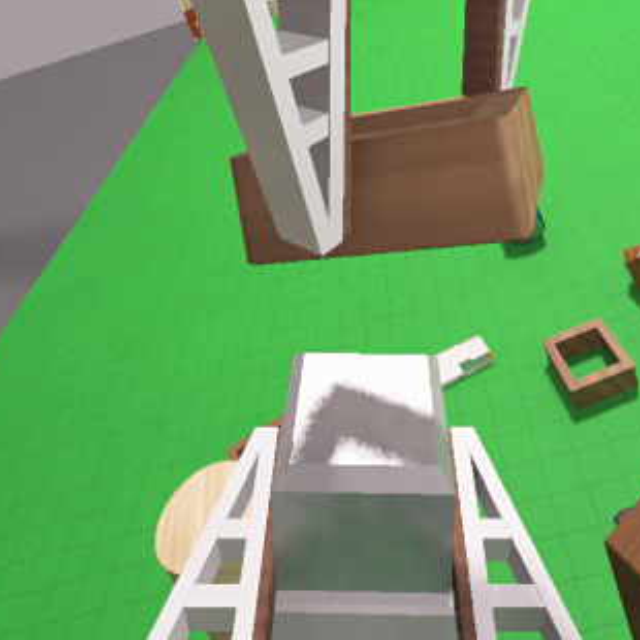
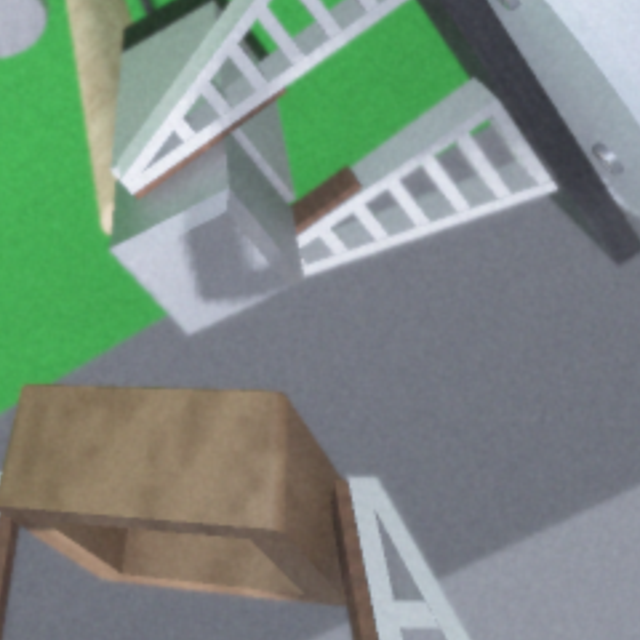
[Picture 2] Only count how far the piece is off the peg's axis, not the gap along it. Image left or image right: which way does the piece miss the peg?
Image left
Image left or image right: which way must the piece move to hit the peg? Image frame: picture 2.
Image right
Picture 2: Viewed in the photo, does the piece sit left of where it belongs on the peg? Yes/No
Yes
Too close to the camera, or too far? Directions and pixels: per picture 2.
Too close.
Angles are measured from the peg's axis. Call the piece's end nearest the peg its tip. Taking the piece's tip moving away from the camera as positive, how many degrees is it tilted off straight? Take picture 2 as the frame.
-19°
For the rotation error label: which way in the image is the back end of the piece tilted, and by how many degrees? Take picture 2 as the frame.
Left, 8°
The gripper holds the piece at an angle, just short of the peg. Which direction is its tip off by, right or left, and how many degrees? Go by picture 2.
Right, 8 degrees
